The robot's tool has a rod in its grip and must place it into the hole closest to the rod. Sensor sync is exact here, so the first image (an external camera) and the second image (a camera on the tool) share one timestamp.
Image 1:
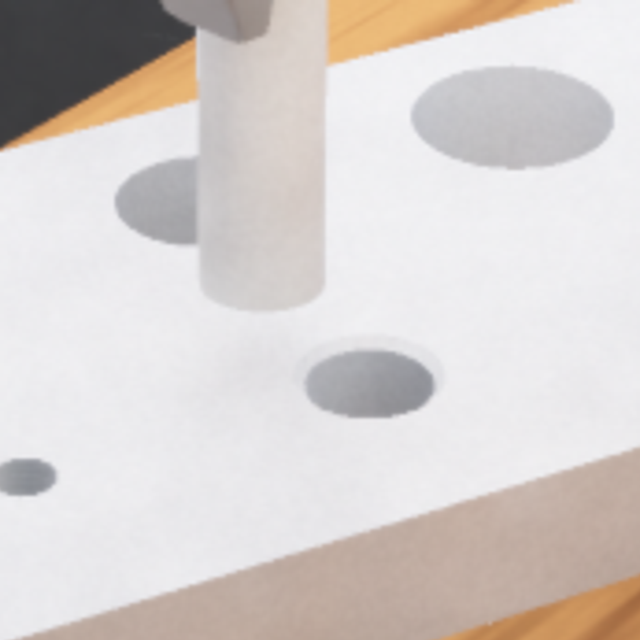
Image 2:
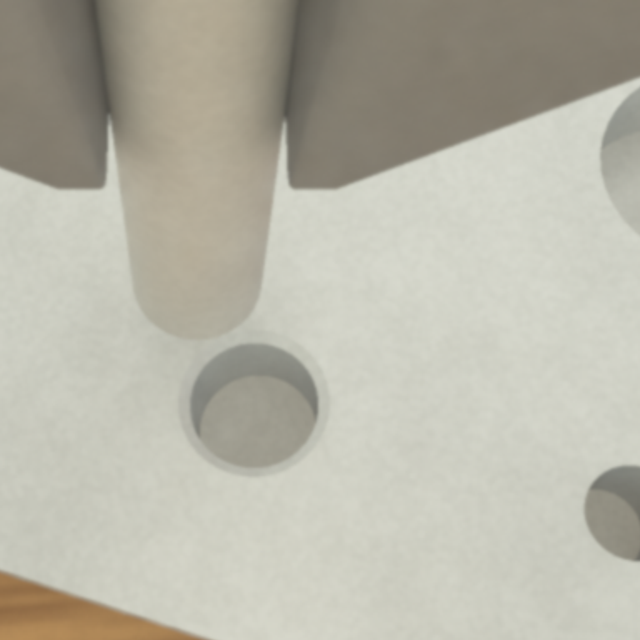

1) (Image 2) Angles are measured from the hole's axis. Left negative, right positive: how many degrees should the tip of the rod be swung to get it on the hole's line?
6°
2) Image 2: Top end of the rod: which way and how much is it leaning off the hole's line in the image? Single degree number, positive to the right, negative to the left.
6°
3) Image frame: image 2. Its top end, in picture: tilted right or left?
right
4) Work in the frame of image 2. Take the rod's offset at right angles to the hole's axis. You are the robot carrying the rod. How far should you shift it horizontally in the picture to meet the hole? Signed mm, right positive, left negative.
+2.9 mm
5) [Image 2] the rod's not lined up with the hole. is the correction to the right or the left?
to the right
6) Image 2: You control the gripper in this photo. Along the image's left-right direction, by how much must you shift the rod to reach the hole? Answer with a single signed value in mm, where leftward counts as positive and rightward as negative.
-2.9 mm
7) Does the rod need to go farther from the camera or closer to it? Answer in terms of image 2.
Closer to the camera, by 10.3 mm.
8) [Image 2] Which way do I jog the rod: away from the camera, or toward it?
toward
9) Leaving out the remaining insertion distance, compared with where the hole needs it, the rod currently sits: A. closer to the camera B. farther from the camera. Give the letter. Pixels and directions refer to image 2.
B
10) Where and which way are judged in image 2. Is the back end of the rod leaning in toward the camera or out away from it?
away
